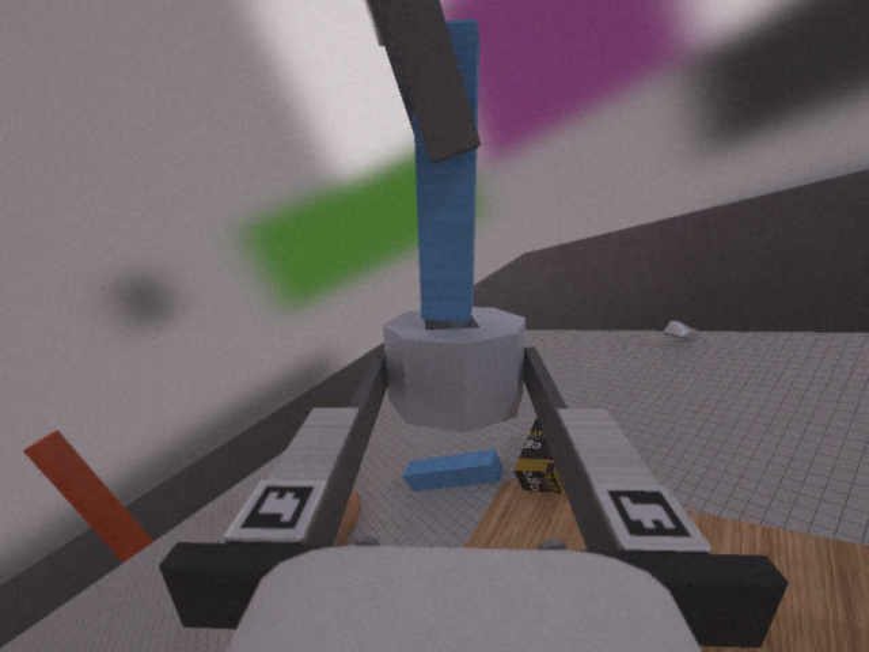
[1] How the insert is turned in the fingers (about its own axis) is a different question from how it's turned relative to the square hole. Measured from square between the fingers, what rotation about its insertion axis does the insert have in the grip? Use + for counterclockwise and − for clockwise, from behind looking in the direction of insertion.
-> -12°
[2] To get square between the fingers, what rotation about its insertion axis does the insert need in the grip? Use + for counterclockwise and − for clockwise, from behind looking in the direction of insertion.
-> 12°
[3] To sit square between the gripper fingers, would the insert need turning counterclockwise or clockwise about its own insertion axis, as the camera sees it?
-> Counterclockwise
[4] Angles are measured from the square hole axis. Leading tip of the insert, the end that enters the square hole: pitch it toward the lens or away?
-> Toward the lens
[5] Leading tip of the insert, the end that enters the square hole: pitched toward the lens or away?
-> Away
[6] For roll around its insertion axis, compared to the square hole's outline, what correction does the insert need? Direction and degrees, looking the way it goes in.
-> Counterclockwise 12°
